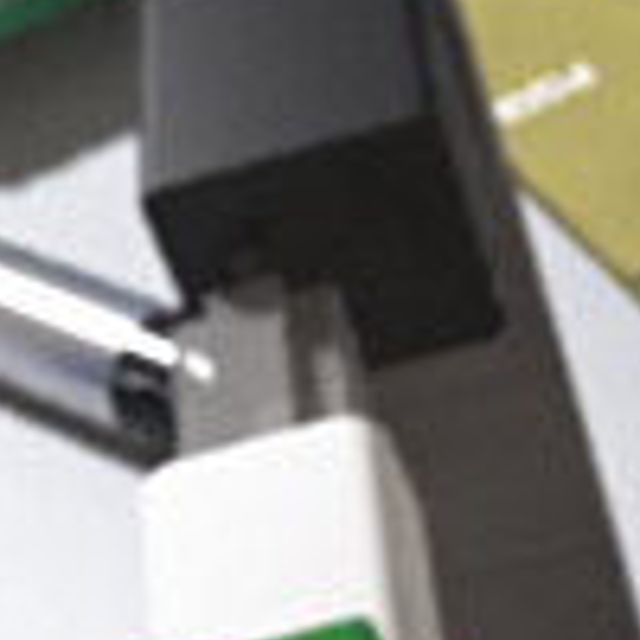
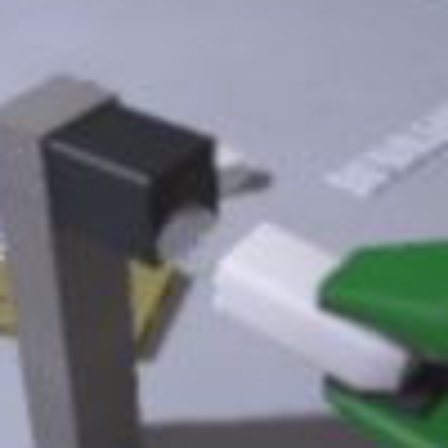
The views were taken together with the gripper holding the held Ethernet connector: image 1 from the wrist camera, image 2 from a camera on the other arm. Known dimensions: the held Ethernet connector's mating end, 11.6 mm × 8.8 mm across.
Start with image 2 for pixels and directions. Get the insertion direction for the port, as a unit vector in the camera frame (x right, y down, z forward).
[-0.73, -0.33, 0.60]
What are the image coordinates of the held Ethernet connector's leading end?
(178, 230)
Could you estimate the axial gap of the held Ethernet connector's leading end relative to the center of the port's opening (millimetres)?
2 mm
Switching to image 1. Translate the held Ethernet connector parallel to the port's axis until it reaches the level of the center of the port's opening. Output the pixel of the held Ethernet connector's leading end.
(263, 314)
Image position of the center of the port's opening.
(327, 270)
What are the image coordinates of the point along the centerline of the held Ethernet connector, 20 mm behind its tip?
(289, 557)
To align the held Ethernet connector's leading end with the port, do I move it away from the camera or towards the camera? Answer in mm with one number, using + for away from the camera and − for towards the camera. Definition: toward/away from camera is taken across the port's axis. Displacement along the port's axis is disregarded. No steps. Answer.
-4
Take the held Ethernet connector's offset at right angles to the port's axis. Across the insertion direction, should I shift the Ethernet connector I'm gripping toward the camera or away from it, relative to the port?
I should shift it toward the camera.
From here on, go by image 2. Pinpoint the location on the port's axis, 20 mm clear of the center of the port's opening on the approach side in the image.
(271, 239)
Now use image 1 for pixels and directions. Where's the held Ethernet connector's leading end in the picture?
(264, 334)
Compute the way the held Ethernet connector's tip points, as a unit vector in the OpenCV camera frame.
[-0.11, -0.82, 0.57]
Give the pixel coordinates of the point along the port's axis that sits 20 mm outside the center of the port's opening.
(346, 467)
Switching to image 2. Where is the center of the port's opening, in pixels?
(186, 204)
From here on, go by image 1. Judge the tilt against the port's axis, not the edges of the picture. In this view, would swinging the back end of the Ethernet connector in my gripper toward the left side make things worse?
No
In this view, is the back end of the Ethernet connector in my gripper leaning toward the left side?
No
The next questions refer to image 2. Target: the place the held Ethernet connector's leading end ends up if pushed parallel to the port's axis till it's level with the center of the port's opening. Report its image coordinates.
(169, 226)
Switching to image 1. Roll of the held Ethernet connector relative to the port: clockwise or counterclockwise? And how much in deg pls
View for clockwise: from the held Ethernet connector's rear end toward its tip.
Counterclockwise, 0.9°
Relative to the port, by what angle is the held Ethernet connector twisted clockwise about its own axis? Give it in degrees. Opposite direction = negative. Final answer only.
-0.9
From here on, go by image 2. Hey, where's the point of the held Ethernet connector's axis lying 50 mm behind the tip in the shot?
(405, 353)
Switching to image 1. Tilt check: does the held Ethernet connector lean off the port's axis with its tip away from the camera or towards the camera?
Towards
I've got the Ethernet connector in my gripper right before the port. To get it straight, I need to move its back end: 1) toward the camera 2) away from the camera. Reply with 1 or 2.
1
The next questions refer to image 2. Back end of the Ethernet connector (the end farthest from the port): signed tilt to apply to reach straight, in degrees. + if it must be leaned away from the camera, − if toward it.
-4.5°
